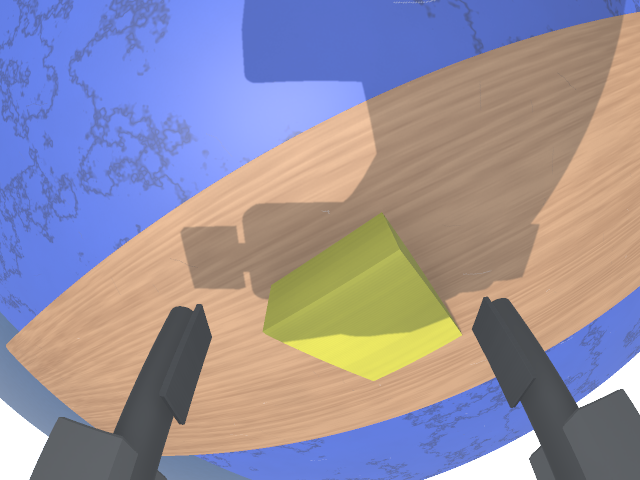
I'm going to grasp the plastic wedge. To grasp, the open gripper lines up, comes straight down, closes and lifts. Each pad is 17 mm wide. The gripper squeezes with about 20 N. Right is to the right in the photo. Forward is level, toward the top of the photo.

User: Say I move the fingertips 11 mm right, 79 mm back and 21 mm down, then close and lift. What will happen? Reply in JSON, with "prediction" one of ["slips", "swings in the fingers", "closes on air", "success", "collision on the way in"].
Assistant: {"prediction": "closes on air"}

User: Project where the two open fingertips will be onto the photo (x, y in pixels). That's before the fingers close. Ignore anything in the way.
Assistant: [267, 395] and [437, 386]

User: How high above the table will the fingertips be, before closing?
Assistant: 14 mm
